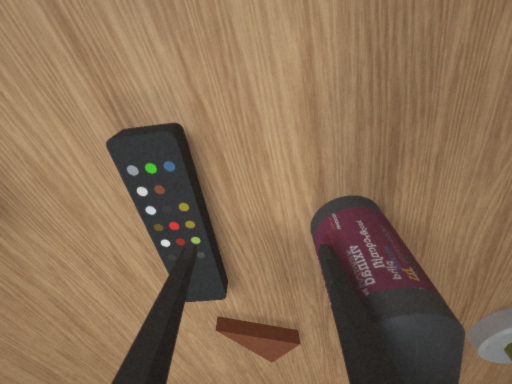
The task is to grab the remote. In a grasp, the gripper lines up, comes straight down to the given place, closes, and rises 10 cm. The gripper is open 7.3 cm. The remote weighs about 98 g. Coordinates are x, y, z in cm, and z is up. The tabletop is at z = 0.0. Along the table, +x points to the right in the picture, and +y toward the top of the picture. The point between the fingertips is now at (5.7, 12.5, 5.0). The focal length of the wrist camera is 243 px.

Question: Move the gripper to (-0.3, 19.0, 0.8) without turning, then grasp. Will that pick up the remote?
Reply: No

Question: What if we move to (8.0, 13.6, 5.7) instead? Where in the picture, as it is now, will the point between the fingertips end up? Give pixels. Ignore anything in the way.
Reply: (297, 245)

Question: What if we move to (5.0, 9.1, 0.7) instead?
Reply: (248, 239)

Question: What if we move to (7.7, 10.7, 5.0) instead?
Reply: (287, 268)

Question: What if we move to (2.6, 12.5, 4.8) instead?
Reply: (204, 246)
